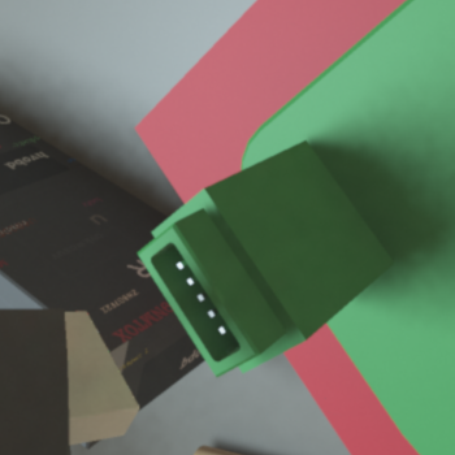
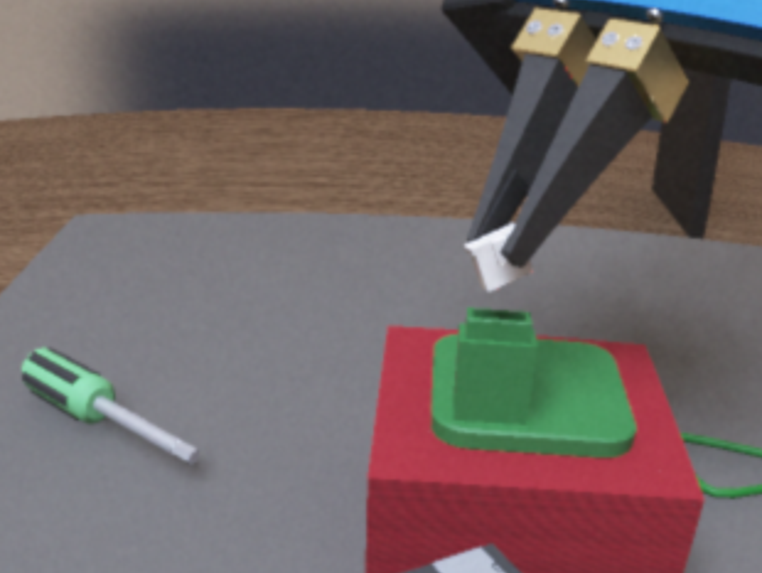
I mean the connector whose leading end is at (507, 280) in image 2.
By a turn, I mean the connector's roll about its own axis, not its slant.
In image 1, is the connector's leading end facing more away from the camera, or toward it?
away
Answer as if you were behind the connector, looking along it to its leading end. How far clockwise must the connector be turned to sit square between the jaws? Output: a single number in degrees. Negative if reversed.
-21.9
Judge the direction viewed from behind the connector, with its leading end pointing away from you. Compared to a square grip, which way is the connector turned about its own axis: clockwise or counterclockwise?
clockwise
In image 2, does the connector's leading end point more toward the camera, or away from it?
away
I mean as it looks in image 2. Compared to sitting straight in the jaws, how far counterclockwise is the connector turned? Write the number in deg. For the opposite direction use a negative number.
-21.9
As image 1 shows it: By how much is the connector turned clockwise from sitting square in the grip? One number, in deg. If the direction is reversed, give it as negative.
+21.9
